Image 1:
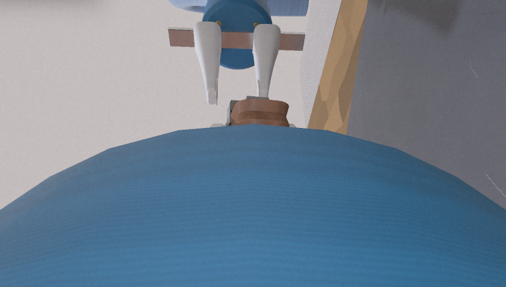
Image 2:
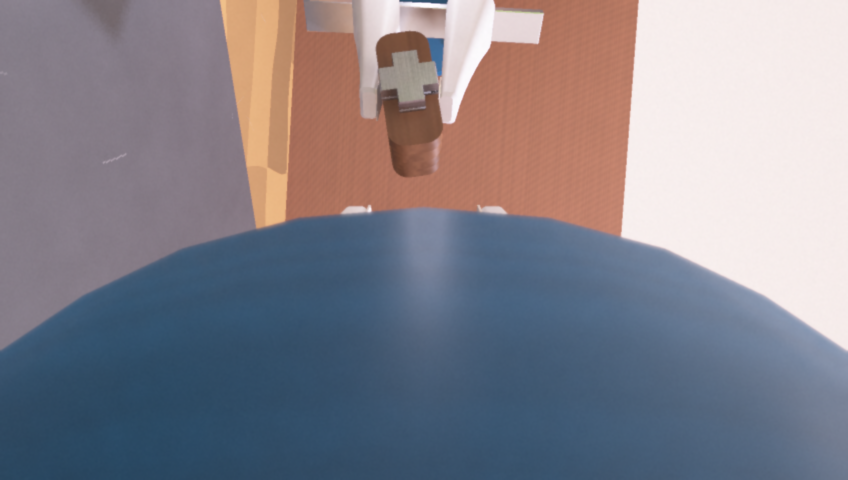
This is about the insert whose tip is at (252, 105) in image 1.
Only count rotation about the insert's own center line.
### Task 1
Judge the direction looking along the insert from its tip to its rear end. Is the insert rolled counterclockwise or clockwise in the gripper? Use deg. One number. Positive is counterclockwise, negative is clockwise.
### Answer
12
